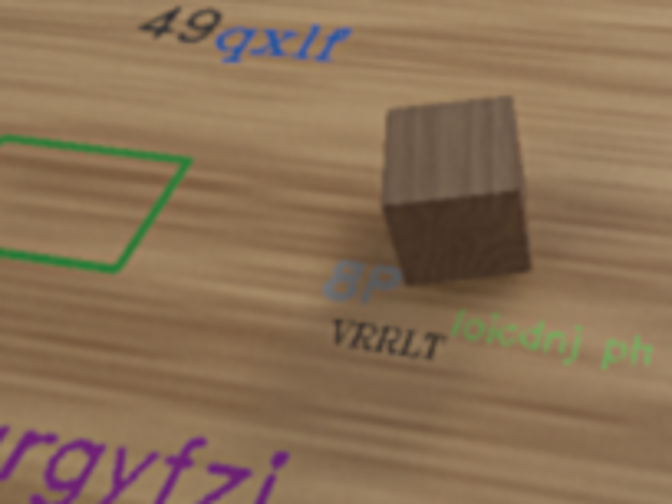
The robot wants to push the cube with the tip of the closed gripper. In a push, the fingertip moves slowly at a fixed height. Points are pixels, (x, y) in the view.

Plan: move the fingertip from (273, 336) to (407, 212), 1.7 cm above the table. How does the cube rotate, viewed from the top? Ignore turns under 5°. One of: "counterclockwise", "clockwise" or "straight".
straight
